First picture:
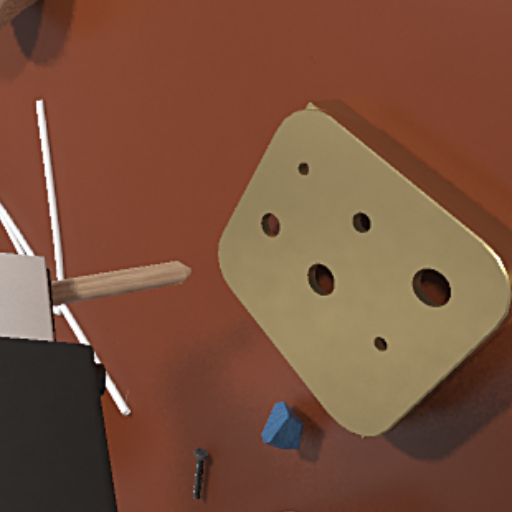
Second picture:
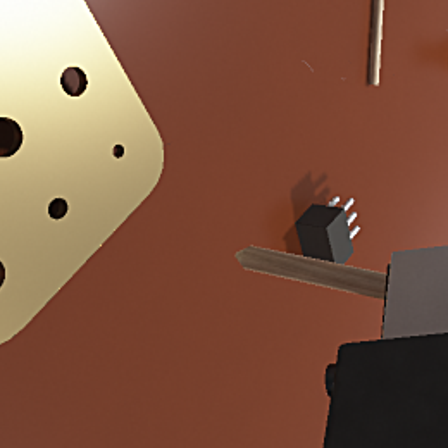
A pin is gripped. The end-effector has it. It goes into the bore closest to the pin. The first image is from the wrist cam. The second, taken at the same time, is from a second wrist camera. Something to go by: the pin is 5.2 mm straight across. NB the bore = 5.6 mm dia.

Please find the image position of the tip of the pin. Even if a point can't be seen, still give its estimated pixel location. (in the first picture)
(189, 270)

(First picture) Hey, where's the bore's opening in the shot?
(361, 222)

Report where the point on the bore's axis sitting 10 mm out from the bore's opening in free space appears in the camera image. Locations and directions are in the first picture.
(333, 228)

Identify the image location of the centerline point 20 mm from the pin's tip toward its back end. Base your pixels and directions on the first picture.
(116, 283)

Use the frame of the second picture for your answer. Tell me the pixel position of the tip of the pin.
(237, 254)

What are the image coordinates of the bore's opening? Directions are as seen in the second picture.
(58, 208)

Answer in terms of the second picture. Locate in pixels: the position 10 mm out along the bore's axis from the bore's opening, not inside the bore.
(86, 213)

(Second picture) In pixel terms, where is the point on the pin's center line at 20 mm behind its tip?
(316, 271)

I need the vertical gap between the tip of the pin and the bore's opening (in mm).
59 mm

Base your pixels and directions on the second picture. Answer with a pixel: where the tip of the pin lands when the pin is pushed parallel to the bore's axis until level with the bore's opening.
(46, 220)

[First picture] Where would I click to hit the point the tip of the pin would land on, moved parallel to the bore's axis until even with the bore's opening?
(373, 233)

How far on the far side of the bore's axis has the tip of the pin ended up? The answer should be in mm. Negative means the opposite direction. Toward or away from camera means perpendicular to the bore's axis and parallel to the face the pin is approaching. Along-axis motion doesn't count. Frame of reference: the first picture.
-3

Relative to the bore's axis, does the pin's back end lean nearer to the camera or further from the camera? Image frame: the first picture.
nearer

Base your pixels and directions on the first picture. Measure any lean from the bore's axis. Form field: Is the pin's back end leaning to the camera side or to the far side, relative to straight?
The back end leans 2.2° to the camera side.
